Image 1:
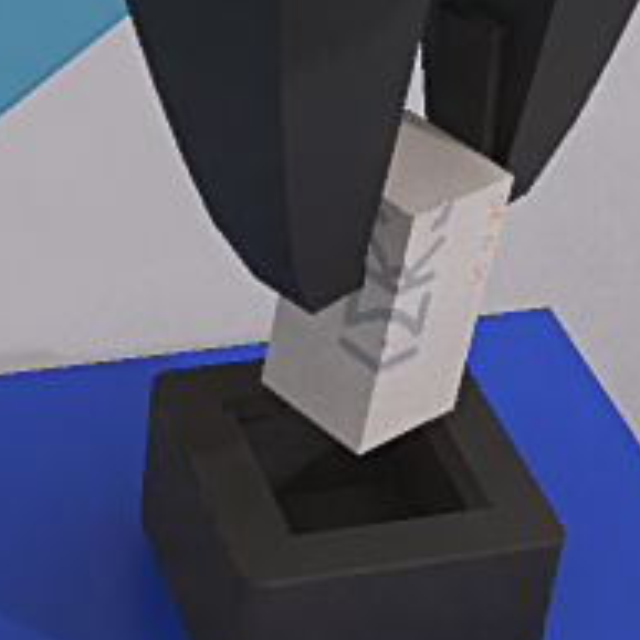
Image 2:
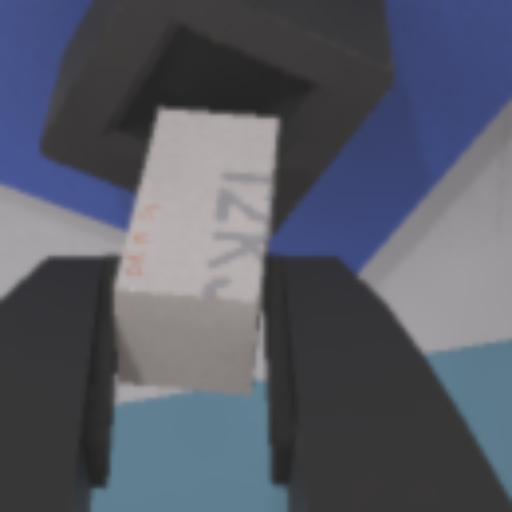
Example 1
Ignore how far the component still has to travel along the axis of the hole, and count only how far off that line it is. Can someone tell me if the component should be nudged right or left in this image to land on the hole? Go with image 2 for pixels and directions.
It should be nudged left.
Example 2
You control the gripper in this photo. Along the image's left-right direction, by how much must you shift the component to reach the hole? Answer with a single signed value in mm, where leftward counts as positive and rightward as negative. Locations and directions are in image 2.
+1 mm
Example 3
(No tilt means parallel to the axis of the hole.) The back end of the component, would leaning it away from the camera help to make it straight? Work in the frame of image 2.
Yes
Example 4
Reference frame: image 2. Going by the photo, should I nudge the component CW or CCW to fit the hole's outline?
Nudge it 26° CW.
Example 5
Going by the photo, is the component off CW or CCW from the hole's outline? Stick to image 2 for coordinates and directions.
It's off 26° CCW.
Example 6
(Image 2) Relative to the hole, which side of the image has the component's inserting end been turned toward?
Right
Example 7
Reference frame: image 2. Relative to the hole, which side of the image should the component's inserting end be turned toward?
Left
